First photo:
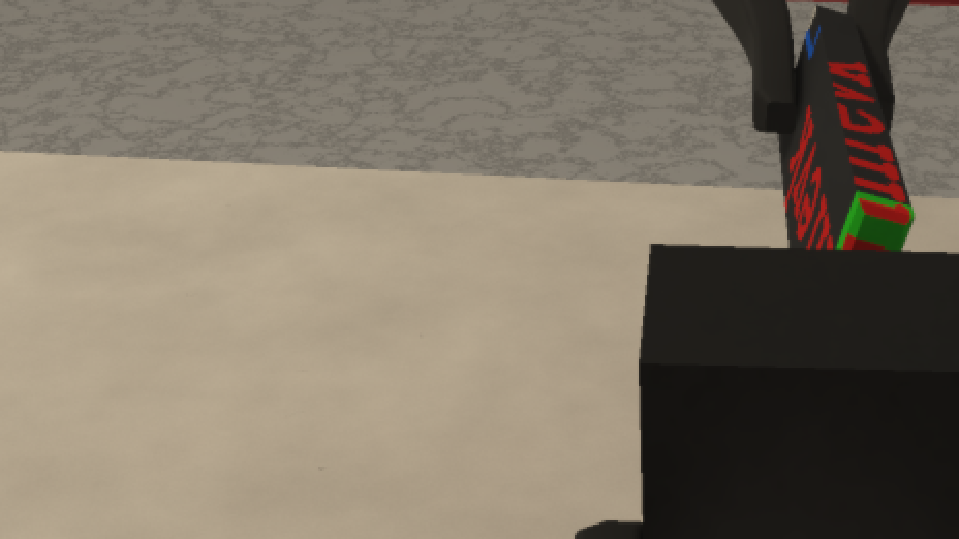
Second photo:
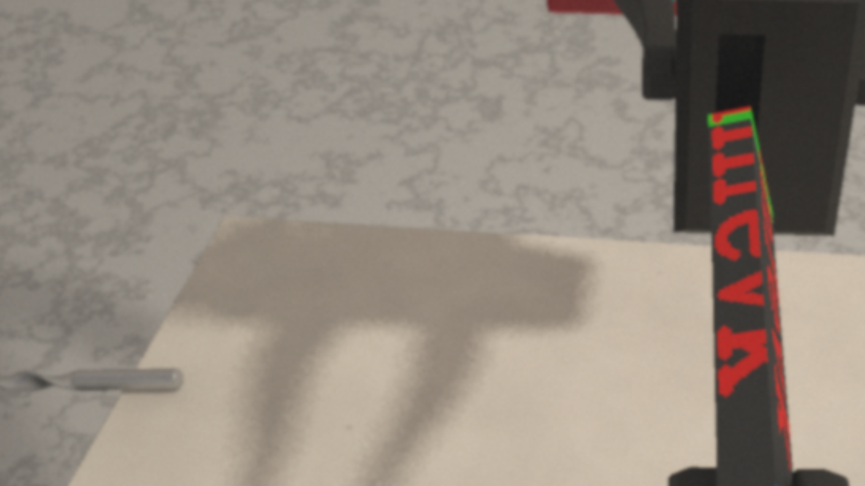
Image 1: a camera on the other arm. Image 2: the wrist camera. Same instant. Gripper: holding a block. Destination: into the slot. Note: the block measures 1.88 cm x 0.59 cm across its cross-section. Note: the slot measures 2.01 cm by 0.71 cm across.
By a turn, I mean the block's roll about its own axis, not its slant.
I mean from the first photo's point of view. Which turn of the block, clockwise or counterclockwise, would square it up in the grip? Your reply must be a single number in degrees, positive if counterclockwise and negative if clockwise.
+14.5
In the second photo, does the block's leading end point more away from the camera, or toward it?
Away
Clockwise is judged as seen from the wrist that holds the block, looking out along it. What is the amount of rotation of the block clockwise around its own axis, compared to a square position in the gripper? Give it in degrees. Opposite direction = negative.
-14.5
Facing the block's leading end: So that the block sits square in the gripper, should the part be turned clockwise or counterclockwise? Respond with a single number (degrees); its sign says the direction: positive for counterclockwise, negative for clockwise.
+14.5
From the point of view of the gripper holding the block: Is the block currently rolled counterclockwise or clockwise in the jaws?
Counterclockwise
